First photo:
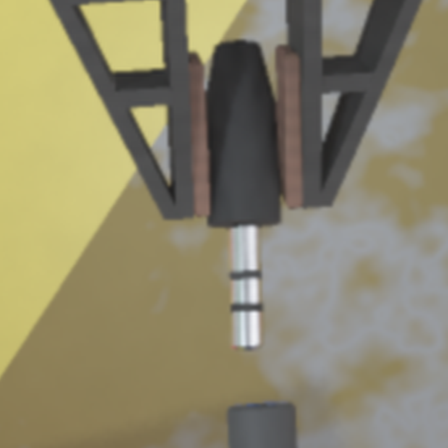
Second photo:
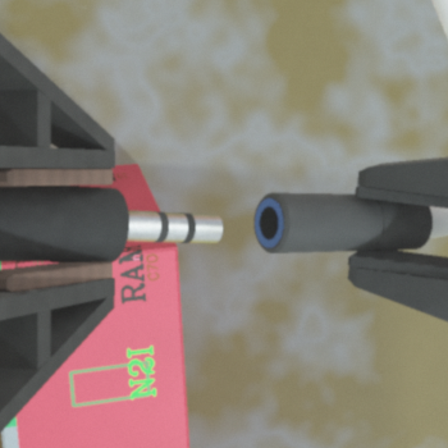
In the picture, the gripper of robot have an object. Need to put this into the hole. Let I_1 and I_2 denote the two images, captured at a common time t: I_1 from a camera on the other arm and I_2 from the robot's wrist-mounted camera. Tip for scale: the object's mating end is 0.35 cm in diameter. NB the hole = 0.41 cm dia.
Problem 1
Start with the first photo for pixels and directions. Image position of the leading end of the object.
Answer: (247, 350)
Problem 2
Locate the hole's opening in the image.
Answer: (260, 404)
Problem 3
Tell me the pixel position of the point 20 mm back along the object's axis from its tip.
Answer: (242, 170)
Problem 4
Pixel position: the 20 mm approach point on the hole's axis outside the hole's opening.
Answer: (247, 221)
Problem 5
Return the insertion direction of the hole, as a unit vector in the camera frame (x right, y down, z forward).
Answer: [0.06, 0.97, -0.23]
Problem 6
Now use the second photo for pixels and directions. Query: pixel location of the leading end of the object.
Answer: (218, 229)
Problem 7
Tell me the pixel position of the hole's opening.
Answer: (269, 223)
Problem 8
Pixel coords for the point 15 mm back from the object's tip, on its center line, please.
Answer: (102, 224)
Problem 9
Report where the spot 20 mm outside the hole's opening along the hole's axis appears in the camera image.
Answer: (118, 224)
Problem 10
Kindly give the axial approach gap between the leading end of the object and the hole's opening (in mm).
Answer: 6.0
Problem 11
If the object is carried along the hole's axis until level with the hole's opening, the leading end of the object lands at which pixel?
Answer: (260, 228)
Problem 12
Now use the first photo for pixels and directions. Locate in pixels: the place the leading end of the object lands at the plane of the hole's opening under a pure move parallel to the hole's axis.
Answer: (251, 404)
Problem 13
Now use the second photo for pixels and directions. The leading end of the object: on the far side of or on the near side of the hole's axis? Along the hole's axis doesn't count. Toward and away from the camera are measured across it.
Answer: far side
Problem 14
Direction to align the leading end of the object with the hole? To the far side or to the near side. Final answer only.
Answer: near side
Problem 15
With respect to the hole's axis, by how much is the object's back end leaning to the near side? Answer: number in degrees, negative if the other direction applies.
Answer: 0
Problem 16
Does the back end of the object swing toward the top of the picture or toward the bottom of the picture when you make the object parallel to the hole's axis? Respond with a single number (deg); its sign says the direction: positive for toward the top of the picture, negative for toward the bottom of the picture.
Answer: -2
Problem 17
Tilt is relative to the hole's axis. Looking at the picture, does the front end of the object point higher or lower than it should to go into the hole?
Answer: lower
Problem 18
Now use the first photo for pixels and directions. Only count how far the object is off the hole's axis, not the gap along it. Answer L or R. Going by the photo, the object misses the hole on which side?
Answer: L
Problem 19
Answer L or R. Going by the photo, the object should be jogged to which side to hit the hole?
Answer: R
